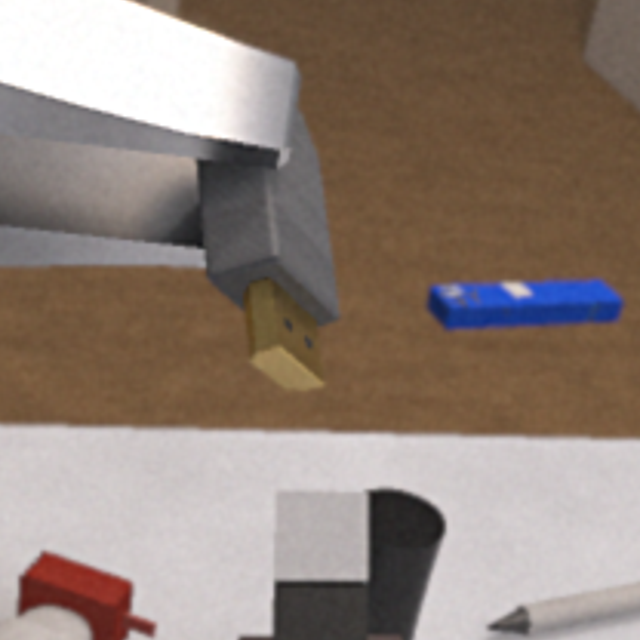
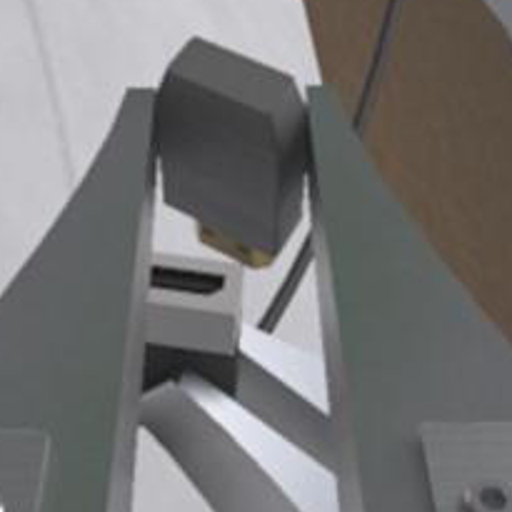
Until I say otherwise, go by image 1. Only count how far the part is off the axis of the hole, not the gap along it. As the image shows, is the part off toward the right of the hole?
No
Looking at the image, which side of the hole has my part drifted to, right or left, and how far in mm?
Left, 4.5 mm
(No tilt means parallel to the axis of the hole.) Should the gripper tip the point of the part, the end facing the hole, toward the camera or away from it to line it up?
Away from it
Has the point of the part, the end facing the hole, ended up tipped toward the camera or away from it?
Toward the camera
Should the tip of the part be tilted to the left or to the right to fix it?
The tip should be tilted to the left.
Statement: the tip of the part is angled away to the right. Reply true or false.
true
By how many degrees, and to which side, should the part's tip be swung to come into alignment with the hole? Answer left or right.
7 degrees, left
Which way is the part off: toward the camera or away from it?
Toward the camera, 8.7 mm.
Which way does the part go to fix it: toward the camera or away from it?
Away from the camera, 8.7 mm.
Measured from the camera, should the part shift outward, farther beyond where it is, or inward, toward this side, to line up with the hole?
Outward
